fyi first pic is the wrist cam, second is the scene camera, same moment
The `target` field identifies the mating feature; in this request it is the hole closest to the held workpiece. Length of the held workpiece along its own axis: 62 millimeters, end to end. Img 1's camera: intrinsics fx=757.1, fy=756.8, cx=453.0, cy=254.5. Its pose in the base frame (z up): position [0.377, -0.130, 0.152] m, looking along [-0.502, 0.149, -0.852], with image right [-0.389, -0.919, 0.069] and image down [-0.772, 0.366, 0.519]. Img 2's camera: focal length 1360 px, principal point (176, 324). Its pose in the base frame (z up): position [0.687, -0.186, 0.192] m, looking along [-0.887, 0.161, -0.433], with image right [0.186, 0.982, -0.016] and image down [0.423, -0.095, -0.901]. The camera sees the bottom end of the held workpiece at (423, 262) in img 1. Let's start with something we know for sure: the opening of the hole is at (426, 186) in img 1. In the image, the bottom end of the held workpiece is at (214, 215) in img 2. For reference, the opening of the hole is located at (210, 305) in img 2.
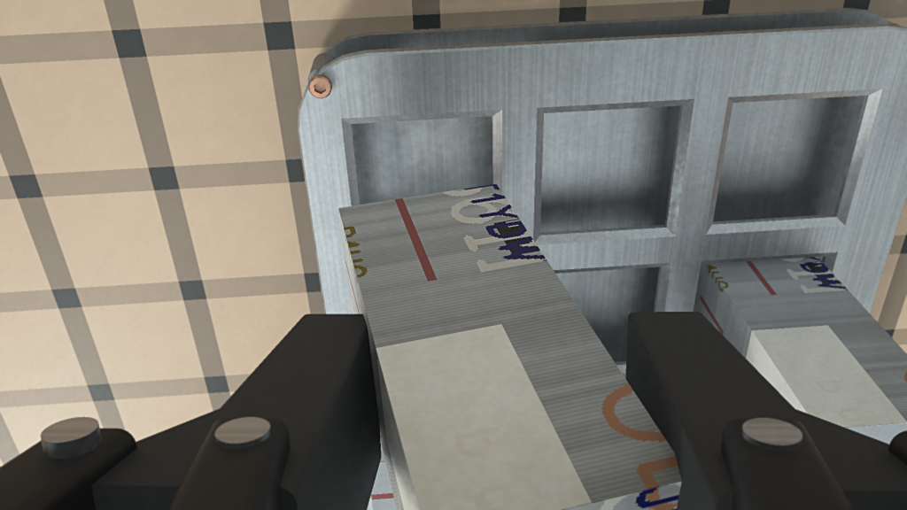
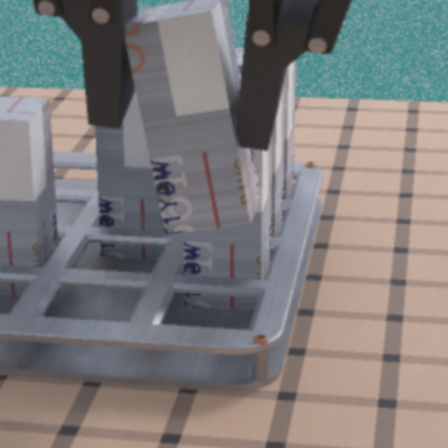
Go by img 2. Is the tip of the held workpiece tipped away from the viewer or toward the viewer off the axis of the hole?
toward
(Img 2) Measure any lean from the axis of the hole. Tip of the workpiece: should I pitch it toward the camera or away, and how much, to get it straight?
Away, 4°
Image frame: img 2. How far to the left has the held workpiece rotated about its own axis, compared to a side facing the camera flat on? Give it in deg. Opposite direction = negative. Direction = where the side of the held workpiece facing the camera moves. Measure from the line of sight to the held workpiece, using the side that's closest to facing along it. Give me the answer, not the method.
12
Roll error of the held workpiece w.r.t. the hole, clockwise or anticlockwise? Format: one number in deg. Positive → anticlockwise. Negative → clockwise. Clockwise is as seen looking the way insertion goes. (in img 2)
0
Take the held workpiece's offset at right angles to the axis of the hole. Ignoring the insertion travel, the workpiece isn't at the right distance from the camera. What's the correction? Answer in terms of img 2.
Move it farther from the camera.
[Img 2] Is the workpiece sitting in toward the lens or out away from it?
in
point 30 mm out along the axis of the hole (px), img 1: (432, 265)
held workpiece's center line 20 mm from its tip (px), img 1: (453, 336)
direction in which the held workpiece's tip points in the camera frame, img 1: [-0.25, -0.53, 0.81]
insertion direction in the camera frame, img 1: [-0.07, -0.52, 0.85]
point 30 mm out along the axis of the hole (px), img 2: (209, 215)
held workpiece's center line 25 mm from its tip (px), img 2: (198, 134)
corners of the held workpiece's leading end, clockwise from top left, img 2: (180, 207), (261, 196), (250, 223), (165, 234)
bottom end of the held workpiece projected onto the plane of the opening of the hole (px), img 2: (214, 307)
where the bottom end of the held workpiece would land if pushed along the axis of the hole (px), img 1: (418, 182)
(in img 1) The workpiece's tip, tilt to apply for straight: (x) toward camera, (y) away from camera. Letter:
y
